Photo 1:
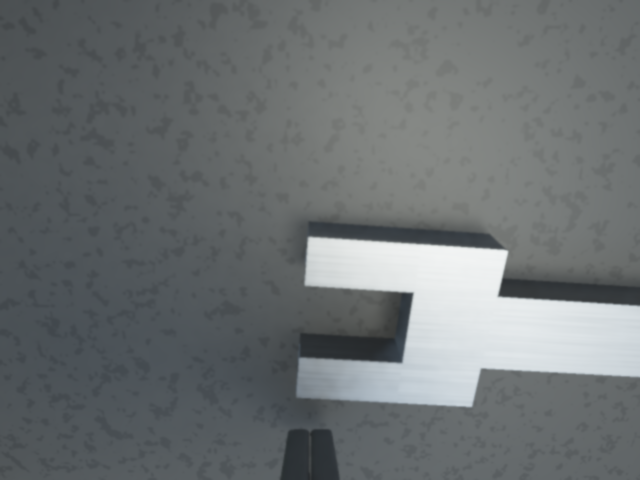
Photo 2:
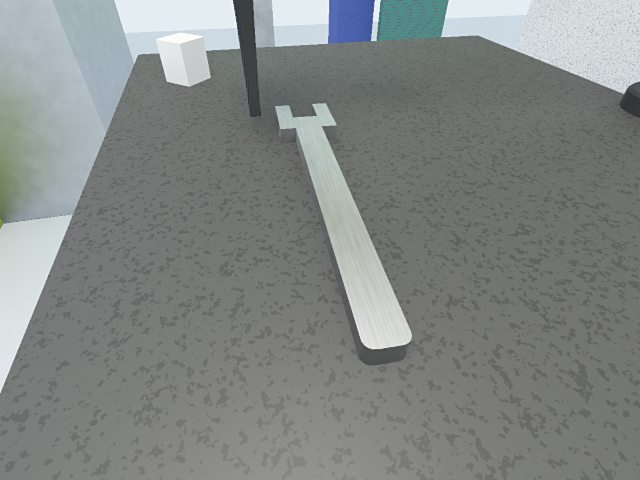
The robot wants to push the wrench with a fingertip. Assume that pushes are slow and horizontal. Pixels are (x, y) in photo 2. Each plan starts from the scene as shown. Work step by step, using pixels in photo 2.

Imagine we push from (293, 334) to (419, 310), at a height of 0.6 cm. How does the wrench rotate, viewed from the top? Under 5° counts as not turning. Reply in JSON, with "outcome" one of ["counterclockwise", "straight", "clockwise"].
Center of mass: (324, 176)
Looking along the push, its line passes 13.3 cm right of the center of mass.
Pushing on the right turns it counterclockwise.
Answer: {"outcome": "counterclockwise"}

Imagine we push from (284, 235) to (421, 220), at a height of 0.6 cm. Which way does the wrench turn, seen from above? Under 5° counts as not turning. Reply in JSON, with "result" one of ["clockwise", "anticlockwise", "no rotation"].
Center of mass: (324, 176)
Looking along the push, its line passes 6.2 cm right of the center of mass.
Pushing on the right turns it counterclockwise.
Answer: {"result": "anticlockwise"}

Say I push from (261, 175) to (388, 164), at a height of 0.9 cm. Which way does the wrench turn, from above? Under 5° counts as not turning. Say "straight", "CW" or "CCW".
Center of mass: (324, 176)
Looking along the push, its line passes 0.6 cm left of the center of mass.
Pushing on the left turns it clockwise.
Answer: CW
